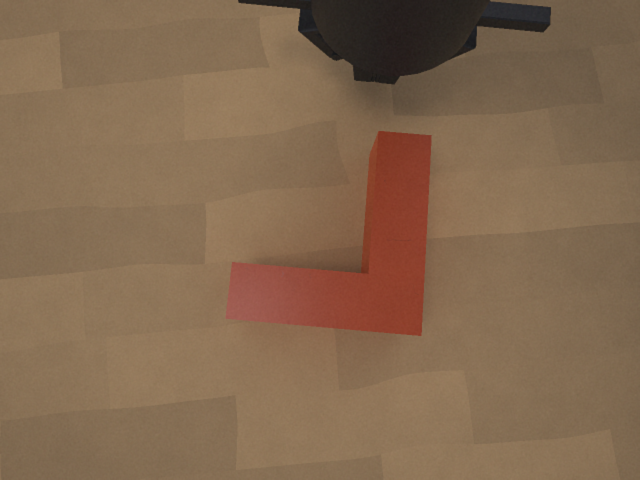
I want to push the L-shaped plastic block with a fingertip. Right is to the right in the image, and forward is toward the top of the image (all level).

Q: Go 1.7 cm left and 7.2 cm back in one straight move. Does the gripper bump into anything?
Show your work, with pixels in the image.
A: Path of the gripper's tip: [375, 69] to [345, 196]
Height above the table: 0.8 cm to 0.8 cm
After 3.5 cm, a finger hits the L-shaped plastic block at [416, 134].
Answer: Yes.
